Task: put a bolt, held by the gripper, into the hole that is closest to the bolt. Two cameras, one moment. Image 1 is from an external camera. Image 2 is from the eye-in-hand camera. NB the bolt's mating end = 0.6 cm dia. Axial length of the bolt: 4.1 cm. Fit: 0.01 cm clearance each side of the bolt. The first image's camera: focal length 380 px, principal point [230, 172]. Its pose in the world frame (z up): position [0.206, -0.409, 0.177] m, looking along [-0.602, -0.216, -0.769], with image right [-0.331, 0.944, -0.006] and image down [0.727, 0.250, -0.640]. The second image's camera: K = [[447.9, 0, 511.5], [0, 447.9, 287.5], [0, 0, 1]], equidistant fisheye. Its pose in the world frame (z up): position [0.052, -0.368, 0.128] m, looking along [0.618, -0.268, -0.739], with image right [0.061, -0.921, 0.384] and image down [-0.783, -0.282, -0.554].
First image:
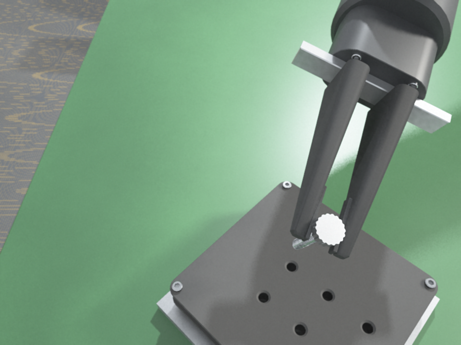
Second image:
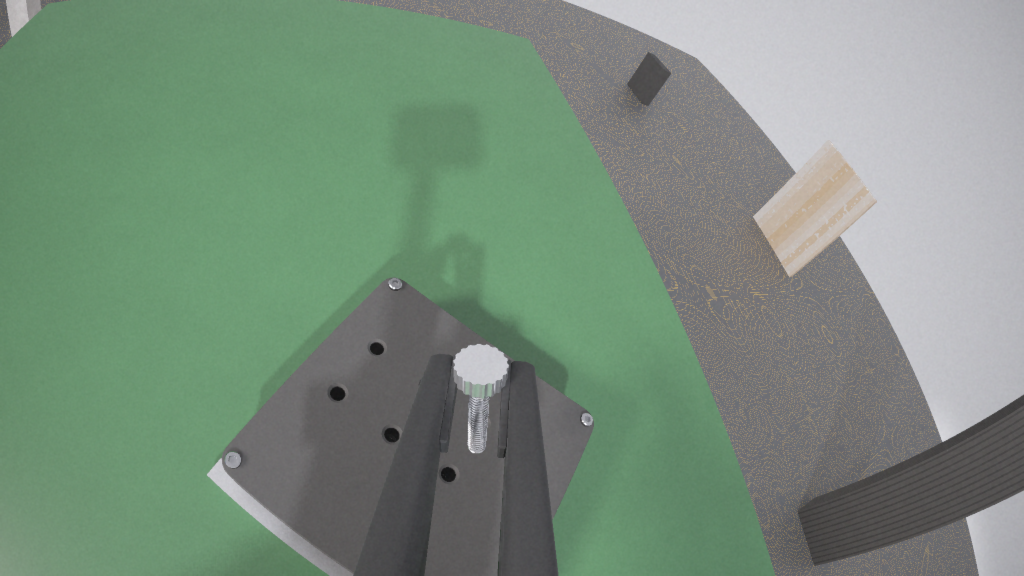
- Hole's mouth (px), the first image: [291, 266]
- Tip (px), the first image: [297, 244]
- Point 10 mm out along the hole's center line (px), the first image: [293, 258]
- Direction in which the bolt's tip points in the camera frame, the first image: [-0.21, 0.34, 0.92]
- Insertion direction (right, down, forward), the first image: [0.01, 0.64, 0.77]
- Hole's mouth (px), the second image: [449, 473]
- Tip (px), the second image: [476, 446]
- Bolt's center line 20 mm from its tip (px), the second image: [478, 411]
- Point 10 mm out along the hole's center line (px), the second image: [456, 468]
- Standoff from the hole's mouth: 32 mm
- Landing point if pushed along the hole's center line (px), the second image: [450, 467]
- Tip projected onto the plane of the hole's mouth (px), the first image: [290, 270]
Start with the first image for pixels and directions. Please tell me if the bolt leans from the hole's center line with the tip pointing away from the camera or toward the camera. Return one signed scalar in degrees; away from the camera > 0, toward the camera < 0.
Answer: 14
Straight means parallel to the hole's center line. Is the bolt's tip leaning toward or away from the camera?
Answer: It's leaning away from the camera.
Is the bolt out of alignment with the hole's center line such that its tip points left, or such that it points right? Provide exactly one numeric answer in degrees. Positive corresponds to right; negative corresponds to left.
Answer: -18
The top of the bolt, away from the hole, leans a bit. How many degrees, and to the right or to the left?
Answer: 18° to the right
